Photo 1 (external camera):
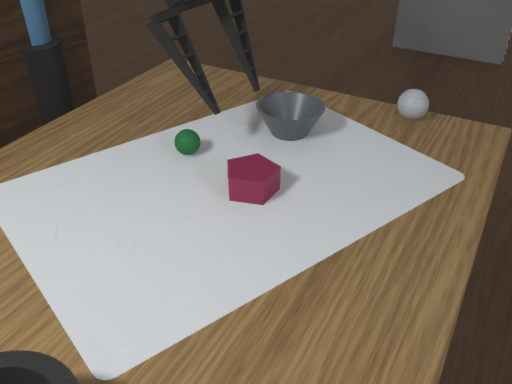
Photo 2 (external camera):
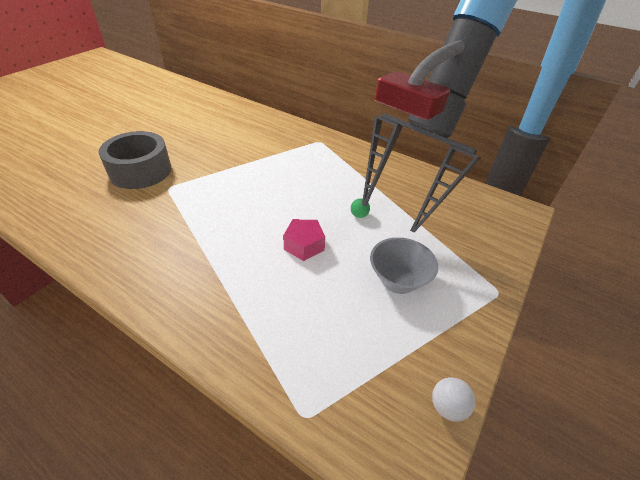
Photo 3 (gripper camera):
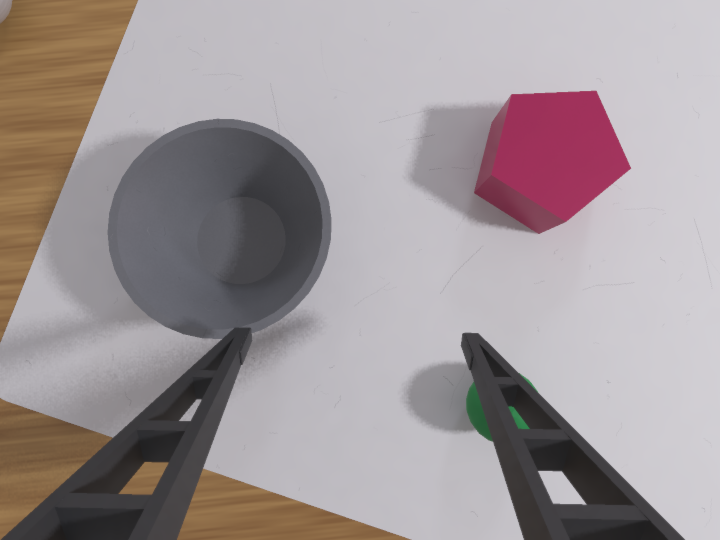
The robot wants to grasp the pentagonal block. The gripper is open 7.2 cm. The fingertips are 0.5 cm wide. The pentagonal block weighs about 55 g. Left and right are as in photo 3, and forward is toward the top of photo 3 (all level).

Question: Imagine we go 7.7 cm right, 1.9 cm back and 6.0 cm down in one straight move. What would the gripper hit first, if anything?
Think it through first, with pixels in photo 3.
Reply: Path of the gripper's tip: (356, 336) to (519, 370)
Height above the table: 5.1 cm to -1.0 cm
After 8.2 cm, a finger hits the table at (577, 372).
Answer: The table
